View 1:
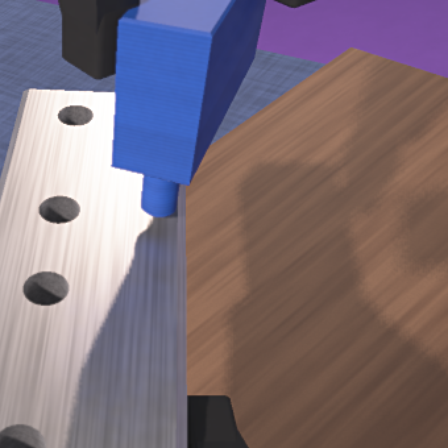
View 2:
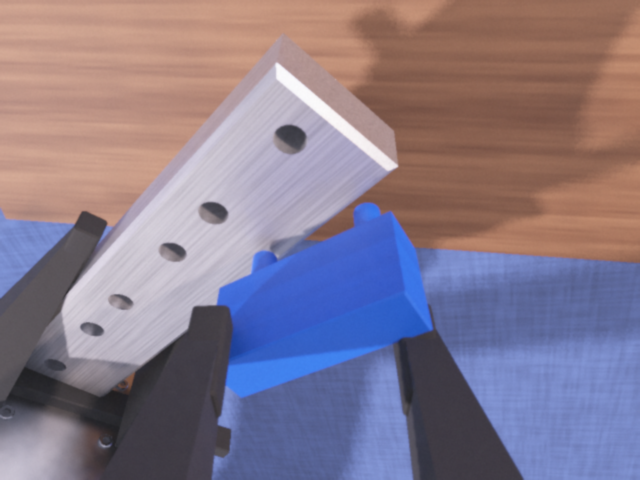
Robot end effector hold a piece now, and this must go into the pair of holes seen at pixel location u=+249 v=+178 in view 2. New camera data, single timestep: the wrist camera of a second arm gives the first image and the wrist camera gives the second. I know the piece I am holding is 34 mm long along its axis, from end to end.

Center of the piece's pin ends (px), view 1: [182, 164]
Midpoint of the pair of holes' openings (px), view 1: [68, 159]
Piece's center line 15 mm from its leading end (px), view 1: [192, 88]
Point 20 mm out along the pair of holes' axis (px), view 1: [66, 61]
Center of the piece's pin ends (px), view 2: [314, 235]
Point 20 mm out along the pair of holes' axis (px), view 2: [235, 240]
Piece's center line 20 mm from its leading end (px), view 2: [314, 296]
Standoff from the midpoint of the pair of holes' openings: 1.6 mm
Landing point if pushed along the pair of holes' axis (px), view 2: [314, 231]
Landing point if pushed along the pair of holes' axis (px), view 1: [181, 171]
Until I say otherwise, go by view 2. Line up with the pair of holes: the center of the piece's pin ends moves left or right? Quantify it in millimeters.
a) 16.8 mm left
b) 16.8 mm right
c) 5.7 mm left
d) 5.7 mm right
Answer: a
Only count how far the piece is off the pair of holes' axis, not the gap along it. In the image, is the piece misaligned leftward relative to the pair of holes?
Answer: No
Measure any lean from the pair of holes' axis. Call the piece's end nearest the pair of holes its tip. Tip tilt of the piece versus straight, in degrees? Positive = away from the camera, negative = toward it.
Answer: +3°
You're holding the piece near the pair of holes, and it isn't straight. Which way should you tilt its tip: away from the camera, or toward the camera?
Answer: toward
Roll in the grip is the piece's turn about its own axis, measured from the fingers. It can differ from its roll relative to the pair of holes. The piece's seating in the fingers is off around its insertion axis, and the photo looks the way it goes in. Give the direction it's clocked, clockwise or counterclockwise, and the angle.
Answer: counterclockwise, 31°
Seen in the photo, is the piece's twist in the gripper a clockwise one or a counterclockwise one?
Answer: It's a counterclockwise twist.
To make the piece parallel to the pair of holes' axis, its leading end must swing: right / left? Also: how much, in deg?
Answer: 2° right
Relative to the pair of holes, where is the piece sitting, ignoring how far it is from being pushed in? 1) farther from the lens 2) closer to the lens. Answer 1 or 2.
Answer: 1
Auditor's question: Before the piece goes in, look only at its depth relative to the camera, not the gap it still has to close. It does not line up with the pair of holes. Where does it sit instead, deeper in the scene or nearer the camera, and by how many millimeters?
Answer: Deeper in the scene, 13.2 mm
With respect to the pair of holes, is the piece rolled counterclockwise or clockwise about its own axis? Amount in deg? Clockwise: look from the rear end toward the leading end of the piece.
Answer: 17° clockwise
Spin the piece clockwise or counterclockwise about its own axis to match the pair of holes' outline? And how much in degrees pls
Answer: 17° counterclockwise
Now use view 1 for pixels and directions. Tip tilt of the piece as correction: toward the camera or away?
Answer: As correction, the tip should be tilted 4° away from the camera.
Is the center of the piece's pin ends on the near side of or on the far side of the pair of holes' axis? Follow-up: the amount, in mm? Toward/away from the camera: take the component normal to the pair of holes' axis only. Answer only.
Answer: 2.1 mm to the near side
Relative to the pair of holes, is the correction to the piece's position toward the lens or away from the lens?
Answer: Away from the lens
